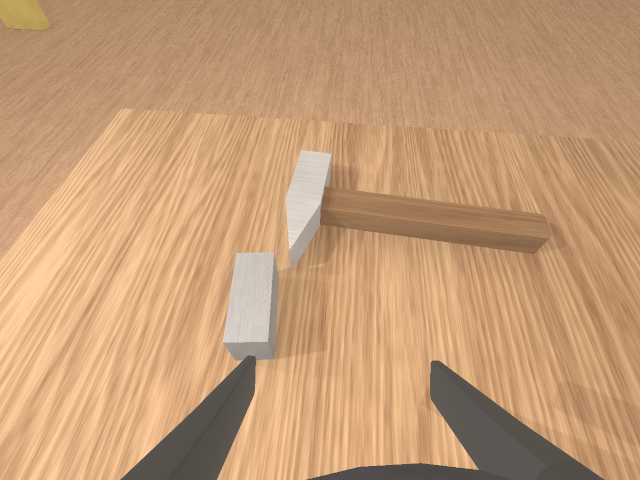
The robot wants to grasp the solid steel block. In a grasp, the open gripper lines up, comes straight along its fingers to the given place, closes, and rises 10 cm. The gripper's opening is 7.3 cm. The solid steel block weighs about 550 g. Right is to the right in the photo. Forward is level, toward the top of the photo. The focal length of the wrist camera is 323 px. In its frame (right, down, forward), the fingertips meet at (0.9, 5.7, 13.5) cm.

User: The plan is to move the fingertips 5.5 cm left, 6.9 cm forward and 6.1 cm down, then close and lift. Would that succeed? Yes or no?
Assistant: Yes

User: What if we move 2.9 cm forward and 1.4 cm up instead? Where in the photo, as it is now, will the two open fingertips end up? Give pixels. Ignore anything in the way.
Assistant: (258, 296) and (425, 300)
